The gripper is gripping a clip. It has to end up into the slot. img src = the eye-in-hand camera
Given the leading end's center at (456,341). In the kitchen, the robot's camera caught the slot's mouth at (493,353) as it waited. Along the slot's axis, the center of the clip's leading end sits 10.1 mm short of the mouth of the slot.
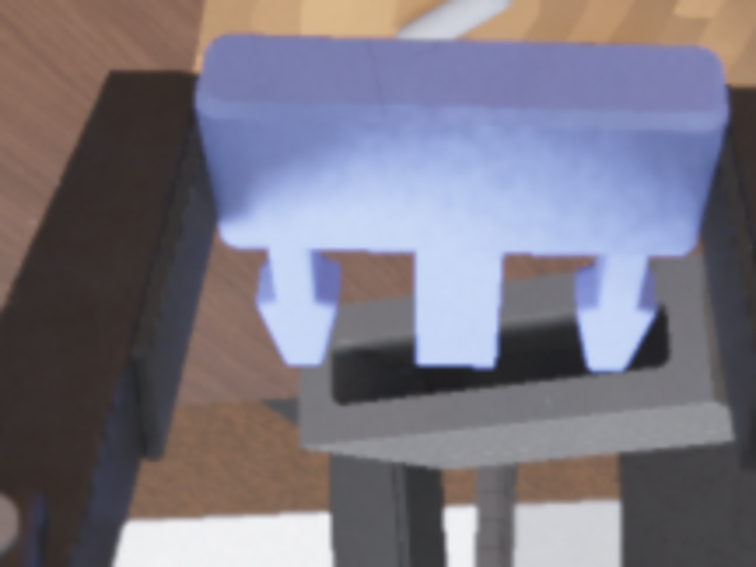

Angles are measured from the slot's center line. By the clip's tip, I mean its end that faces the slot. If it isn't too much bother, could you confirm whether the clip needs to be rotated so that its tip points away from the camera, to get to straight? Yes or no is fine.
No

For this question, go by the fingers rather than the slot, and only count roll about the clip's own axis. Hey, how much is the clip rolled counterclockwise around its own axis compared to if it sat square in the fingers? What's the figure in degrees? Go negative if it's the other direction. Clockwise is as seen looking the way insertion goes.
0

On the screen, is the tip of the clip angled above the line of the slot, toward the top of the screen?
No

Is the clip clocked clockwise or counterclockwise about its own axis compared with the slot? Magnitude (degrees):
0°
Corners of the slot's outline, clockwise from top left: (330,341), (665,296), (672,366), (330,407)
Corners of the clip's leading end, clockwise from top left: (289,313), (623,320), (625,370), (284,363)
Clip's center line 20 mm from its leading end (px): (459,236)
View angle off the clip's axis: 27°
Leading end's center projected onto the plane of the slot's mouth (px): (496,354)
